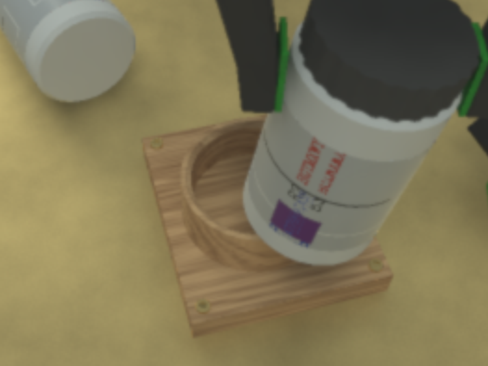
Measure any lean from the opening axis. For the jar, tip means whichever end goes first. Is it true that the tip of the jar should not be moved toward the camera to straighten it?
Yes

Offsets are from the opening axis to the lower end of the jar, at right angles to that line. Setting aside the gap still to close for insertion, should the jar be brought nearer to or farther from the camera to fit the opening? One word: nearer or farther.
farther

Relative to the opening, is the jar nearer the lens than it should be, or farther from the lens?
Nearer

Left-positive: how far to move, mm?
21 mm

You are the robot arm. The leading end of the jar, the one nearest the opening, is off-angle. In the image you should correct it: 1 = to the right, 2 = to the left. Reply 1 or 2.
1
